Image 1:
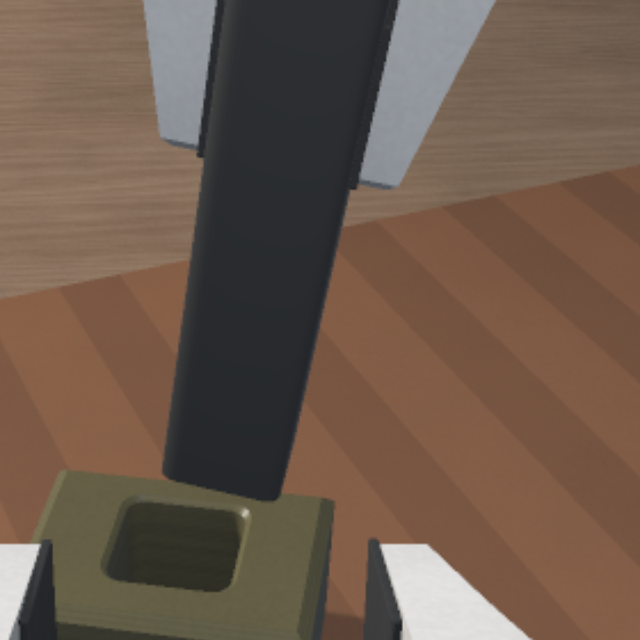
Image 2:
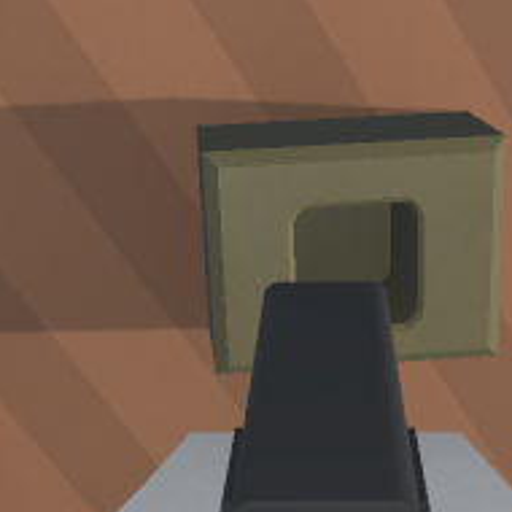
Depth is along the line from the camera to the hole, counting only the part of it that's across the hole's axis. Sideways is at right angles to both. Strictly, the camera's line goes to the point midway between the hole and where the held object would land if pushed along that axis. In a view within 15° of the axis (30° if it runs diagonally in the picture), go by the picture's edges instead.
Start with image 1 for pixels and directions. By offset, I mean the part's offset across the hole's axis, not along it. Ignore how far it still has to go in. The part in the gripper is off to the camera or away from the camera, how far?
Away from the camera, 5.1 mm.
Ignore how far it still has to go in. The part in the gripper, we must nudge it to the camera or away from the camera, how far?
To the camera, 5.1 mm.
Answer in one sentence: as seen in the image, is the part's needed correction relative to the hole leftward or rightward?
Its needed correction is leftward.
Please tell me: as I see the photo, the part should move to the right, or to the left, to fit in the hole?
To the left
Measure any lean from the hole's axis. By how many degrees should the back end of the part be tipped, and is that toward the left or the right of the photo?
7°, toward the left.
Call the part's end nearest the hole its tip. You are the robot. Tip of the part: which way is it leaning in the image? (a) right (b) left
b
